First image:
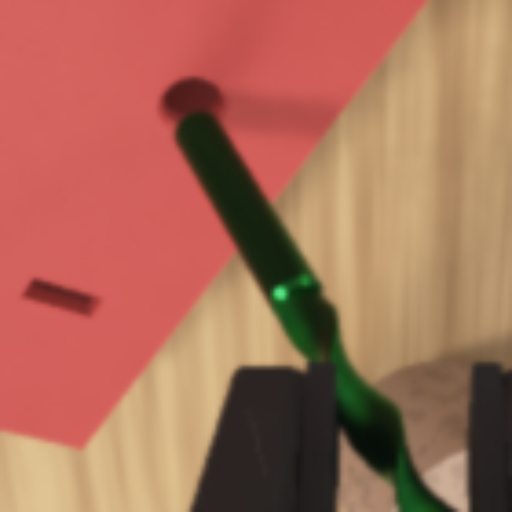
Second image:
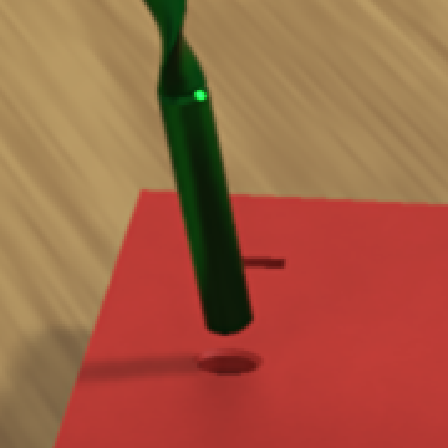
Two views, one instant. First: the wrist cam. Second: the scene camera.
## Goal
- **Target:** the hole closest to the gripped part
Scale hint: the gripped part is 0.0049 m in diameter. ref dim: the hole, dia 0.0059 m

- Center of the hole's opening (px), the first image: [193, 105]
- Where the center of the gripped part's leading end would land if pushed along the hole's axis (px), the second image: [229, 361]

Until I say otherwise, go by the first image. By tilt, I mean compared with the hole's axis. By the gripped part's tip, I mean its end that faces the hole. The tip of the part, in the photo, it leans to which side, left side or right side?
left

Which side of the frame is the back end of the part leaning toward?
Right
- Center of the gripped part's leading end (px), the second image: [230, 325]

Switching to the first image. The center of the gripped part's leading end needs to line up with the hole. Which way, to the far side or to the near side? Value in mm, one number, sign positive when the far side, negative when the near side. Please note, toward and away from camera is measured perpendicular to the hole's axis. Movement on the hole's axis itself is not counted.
0.1
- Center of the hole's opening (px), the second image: [227, 361]
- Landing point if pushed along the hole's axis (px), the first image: [191, 104]
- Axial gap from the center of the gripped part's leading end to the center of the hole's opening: 3.8 mm

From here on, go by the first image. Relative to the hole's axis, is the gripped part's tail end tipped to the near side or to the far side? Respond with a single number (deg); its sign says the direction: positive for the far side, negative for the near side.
-0.7
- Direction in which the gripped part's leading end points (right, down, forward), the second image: [0.10, 0.87, 0.48]
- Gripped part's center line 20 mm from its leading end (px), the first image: [274, 260]
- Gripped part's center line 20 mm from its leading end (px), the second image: [193, 142]
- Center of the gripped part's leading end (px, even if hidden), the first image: [195, 129]

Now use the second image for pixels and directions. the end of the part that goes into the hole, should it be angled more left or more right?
left

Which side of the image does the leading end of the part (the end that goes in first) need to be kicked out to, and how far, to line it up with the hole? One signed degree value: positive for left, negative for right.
11.2°
